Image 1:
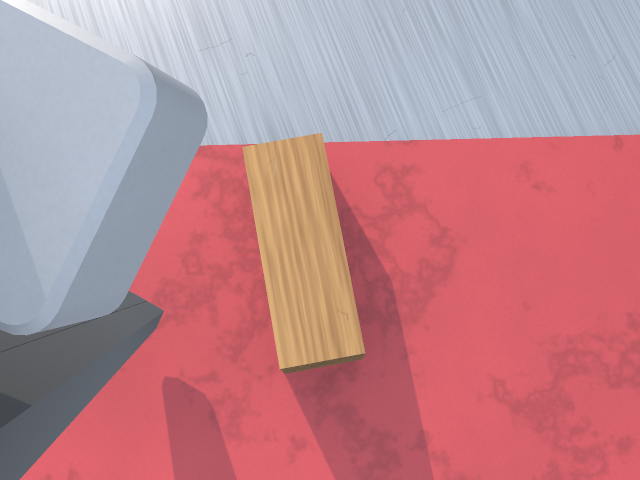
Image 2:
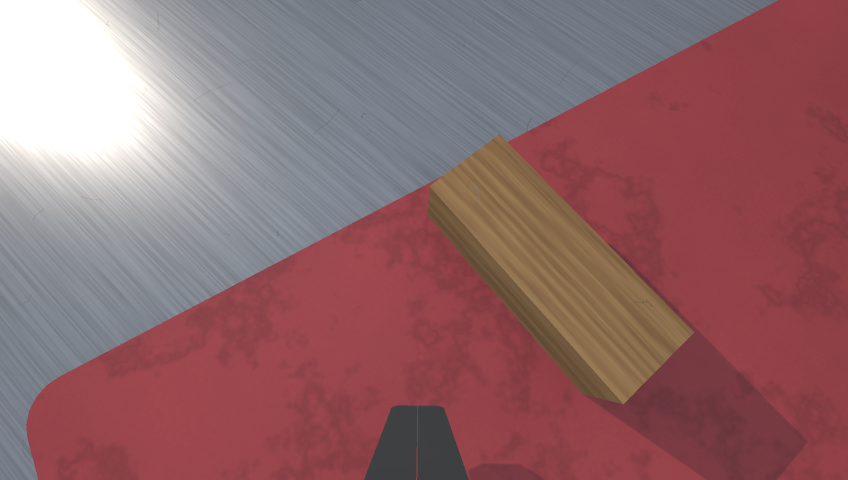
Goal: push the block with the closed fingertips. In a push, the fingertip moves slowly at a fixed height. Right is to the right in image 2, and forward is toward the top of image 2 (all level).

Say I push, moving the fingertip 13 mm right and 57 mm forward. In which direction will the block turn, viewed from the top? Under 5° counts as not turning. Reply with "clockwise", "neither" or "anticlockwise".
clockwise
